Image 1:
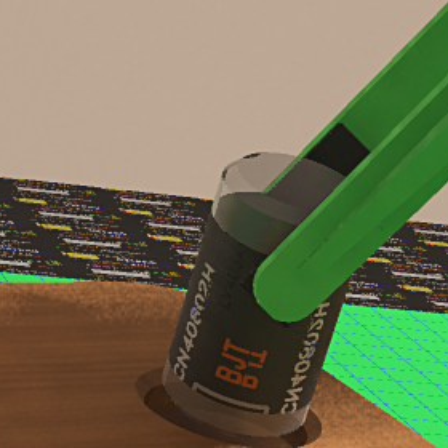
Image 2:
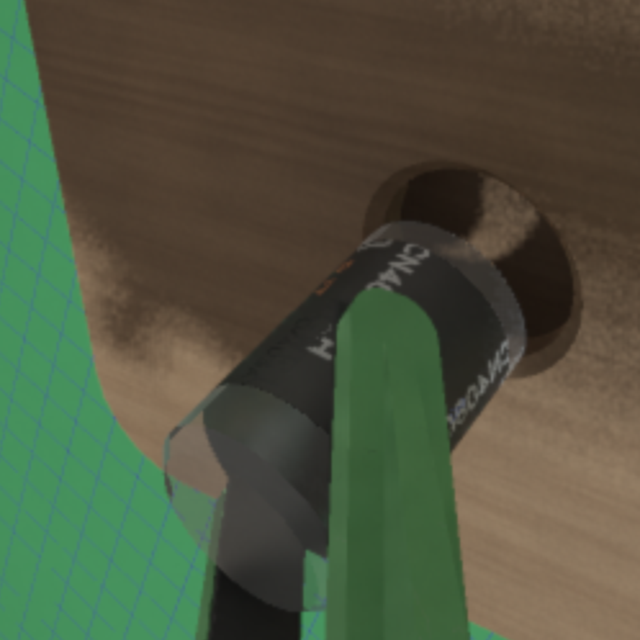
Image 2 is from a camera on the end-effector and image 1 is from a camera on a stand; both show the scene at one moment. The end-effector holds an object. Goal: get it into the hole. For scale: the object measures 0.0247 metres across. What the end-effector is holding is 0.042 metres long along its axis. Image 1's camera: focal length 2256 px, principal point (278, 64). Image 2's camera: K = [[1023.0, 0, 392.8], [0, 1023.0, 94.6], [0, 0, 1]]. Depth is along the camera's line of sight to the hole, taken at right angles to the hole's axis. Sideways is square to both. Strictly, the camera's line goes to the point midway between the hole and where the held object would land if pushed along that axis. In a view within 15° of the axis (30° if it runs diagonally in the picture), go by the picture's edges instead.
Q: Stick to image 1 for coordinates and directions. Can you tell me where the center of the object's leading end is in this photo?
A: (231, 405)

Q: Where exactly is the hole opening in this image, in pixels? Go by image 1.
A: (228, 406)

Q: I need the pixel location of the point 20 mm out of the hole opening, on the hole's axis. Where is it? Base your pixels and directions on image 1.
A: (257, 295)

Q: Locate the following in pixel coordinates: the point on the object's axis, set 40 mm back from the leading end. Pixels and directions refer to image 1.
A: (297, 191)

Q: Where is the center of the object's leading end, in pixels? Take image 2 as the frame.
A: (448, 292)

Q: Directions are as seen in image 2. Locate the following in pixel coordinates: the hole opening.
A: (466, 273)

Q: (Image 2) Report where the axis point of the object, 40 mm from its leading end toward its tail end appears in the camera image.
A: (248, 521)

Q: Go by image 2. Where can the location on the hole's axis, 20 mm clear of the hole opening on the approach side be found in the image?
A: (385, 360)

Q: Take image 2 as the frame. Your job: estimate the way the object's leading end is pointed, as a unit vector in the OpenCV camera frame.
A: [0.56, -0.46, 0.69]

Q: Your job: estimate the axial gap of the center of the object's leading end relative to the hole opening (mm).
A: 1.5 mm

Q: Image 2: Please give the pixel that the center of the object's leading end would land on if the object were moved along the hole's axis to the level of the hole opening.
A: (453, 286)

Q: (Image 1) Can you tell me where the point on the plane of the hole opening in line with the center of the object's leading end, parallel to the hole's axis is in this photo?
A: (229, 413)

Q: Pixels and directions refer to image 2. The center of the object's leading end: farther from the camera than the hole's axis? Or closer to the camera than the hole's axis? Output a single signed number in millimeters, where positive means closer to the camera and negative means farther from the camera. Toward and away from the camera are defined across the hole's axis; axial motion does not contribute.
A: -3.2

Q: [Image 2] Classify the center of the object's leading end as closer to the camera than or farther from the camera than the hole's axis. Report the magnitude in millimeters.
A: Farther, 3.2 mm

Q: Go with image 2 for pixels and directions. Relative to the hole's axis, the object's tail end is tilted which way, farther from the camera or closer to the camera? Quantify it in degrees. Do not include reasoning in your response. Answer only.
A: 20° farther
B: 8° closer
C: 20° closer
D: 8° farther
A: D

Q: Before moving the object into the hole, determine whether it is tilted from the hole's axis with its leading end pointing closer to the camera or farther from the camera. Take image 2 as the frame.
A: Closer

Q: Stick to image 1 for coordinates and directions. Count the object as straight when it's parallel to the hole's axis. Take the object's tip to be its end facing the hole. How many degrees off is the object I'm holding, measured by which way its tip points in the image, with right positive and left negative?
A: -2°
